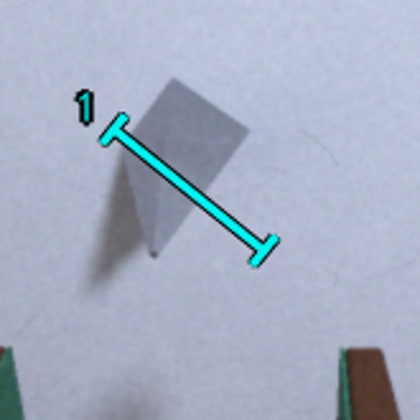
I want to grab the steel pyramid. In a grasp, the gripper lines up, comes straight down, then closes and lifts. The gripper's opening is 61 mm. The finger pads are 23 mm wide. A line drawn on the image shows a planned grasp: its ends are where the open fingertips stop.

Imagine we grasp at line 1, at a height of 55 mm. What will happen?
It's held firmly, and lifts cleanly.
